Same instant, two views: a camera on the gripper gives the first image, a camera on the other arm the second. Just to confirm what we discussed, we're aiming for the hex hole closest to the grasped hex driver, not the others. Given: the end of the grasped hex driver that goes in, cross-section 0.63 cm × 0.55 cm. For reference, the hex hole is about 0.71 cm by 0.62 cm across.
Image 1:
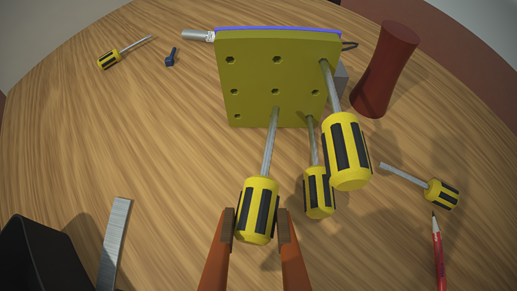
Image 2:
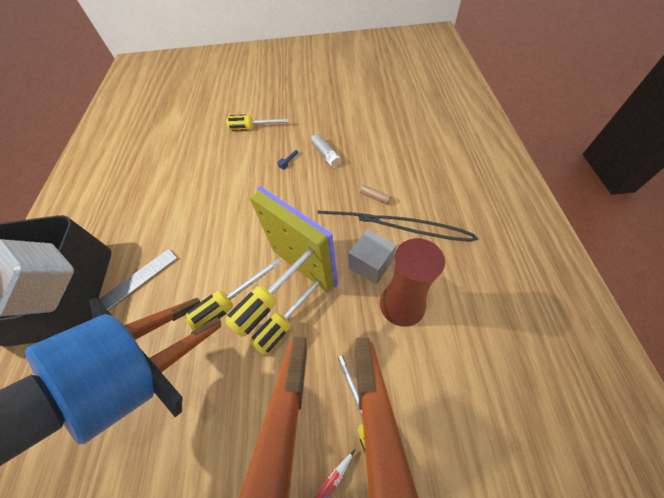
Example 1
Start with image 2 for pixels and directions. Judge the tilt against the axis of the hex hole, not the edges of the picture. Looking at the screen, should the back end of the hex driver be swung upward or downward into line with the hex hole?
downward
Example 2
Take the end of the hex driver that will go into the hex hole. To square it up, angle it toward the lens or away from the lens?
Away from the lens
